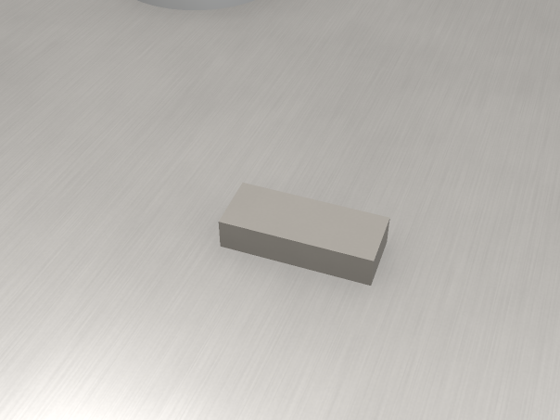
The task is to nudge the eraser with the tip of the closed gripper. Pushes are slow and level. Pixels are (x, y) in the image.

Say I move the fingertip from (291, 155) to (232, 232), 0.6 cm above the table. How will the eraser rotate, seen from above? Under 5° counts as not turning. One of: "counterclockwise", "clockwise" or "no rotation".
counterclockwise
